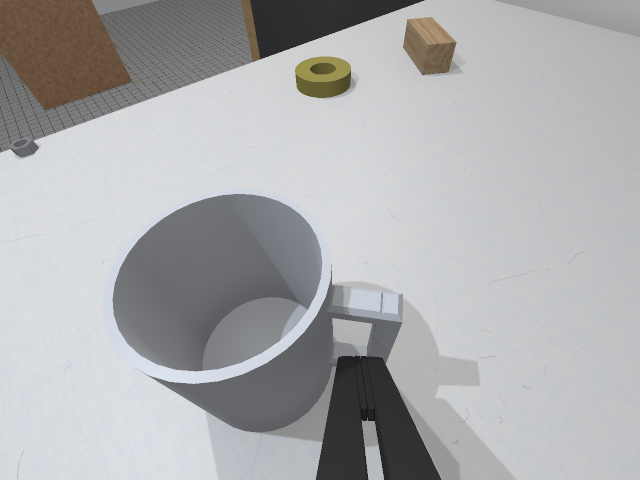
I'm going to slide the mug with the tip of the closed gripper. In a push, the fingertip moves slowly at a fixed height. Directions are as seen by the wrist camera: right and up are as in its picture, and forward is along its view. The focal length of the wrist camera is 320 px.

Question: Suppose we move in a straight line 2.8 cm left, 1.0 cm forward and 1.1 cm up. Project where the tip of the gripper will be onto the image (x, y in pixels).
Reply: (293, 328)

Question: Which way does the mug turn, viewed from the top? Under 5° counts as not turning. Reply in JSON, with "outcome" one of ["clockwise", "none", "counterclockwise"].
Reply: {"outcome": "none"}
